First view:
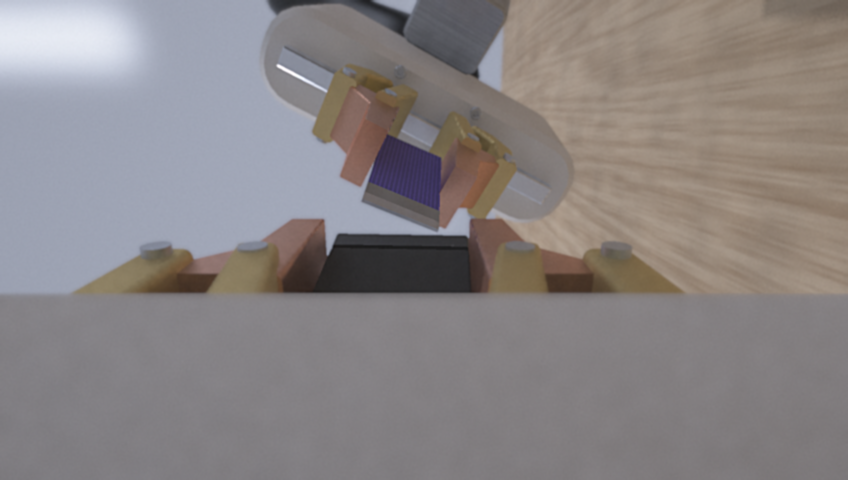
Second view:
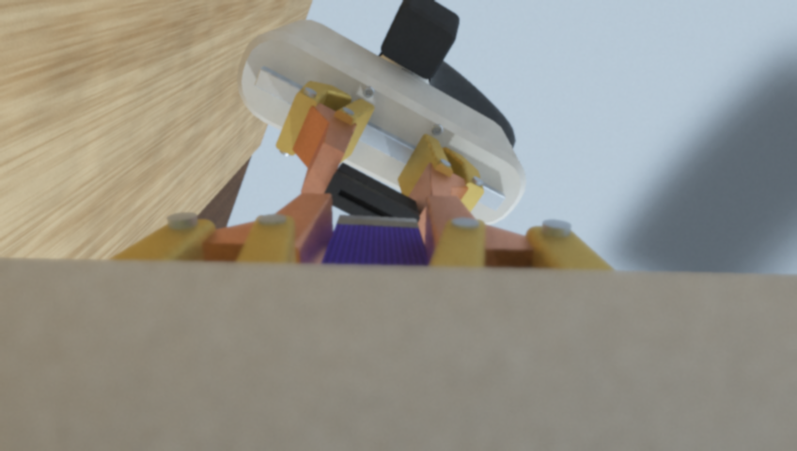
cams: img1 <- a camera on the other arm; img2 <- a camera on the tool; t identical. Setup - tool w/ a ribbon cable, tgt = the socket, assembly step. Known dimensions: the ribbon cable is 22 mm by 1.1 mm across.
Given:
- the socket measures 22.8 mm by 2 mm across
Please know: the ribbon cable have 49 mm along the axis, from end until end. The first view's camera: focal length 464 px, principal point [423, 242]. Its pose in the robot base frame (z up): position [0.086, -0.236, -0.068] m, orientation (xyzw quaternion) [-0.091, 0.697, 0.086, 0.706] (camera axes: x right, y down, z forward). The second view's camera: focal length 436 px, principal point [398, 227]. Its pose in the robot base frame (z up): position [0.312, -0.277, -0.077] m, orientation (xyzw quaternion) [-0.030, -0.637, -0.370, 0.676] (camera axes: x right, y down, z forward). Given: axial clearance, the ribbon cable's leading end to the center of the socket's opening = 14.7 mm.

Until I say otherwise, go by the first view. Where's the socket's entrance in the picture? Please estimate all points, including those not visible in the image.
[402, 252]
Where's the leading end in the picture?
[400, 216]
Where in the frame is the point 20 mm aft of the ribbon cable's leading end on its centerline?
[406, 182]
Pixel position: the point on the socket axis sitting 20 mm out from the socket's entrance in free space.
[409, 213]
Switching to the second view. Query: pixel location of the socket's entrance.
[371, 208]
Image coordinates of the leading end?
[378, 218]
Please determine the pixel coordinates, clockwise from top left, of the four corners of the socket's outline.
[340, 189], [404, 222], [401, 227], [337, 194]
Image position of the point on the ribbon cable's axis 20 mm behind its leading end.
[377, 238]
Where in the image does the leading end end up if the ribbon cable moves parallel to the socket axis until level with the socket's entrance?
[379, 206]
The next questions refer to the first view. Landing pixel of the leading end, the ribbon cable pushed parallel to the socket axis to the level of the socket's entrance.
[394, 245]
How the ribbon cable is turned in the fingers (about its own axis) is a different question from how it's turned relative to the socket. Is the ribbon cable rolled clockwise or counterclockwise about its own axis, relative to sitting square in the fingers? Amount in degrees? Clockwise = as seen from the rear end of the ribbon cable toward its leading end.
3 degrees clockwise
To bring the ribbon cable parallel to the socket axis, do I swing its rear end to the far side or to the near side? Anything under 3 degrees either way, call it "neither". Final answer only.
neither
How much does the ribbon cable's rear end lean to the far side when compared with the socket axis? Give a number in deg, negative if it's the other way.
-2
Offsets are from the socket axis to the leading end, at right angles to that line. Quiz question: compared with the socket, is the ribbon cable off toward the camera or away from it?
Toward it
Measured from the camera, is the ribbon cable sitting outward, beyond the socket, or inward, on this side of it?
Inward
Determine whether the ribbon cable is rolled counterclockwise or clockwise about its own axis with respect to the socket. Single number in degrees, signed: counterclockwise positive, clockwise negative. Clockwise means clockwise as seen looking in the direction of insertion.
25
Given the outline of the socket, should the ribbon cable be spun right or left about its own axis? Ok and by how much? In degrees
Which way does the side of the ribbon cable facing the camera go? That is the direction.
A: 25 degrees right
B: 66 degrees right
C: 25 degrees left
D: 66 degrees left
C
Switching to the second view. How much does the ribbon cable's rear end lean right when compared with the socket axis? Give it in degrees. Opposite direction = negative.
1
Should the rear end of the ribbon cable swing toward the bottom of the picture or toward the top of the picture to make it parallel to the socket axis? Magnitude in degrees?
2 degrees down
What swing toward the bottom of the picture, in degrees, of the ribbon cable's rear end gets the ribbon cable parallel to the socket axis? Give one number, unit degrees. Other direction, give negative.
2
